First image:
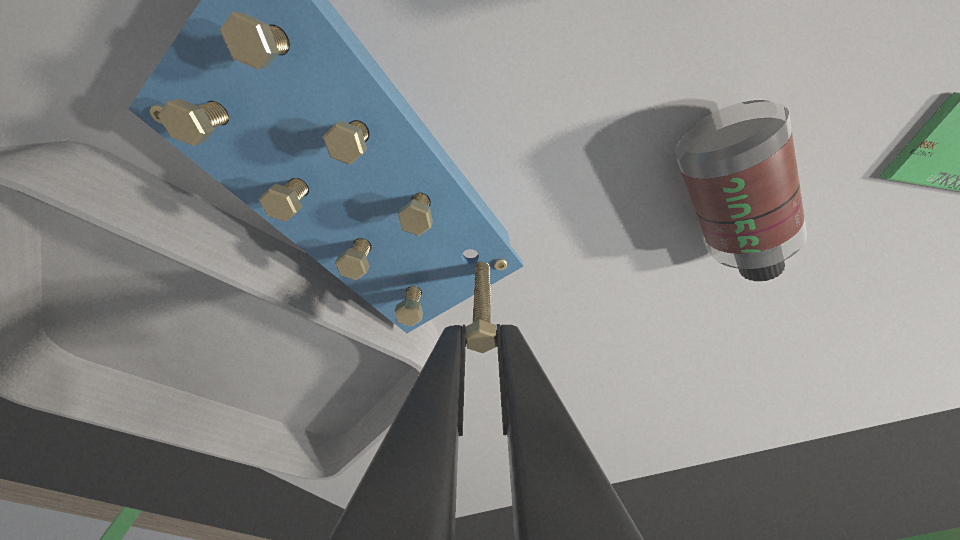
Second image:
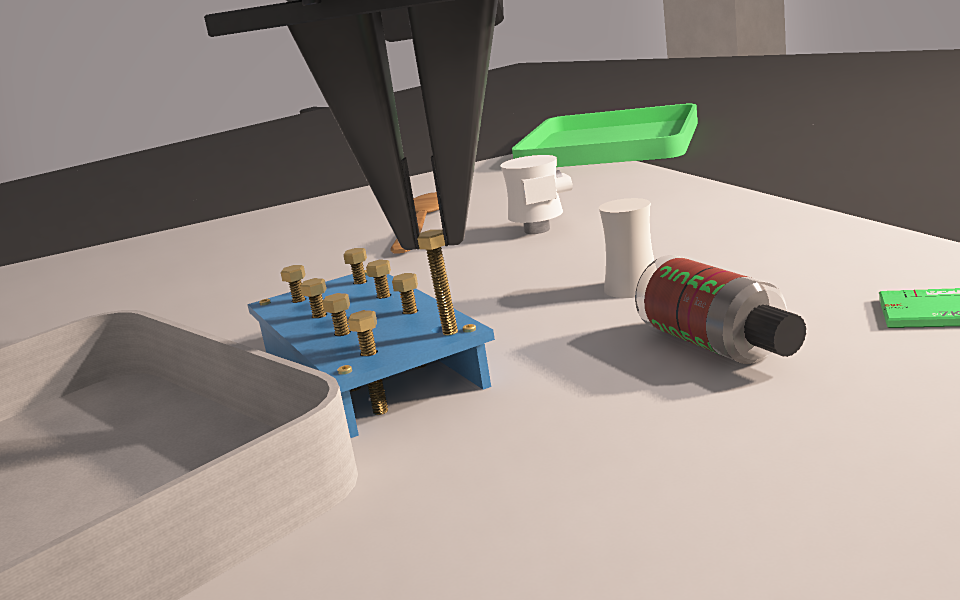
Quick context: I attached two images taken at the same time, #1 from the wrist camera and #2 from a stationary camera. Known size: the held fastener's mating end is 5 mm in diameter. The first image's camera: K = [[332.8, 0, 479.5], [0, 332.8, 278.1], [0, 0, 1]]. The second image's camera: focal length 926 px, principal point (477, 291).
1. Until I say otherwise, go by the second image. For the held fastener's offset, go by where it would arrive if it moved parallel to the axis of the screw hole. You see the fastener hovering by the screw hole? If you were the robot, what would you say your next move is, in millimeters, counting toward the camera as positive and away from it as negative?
-4.9 mm

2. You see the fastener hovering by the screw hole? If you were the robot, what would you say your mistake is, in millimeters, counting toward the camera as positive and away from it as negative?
+4.9 mm
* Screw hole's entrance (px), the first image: (470, 256)
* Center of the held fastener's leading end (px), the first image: (482, 267)
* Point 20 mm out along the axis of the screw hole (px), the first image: (469, 296)
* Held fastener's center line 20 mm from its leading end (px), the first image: (481, 308)
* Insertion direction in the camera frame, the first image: [-0.01, -0.60, 0.80]
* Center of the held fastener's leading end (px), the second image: (450, 332)
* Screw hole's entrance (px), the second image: (440, 329)
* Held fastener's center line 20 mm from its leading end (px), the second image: (438, 272)
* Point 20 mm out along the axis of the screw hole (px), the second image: (430, 269)
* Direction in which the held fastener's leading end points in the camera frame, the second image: [0.17, 0.93, 0.33]
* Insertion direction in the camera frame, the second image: [0.15, 0.94, 0.32]
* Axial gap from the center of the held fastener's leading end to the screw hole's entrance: 0.2 mm
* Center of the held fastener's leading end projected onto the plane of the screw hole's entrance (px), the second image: (450, 333)
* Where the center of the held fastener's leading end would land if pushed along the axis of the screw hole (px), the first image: (482, 267)

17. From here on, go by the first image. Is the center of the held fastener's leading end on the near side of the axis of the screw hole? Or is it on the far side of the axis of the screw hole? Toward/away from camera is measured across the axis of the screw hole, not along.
Far side
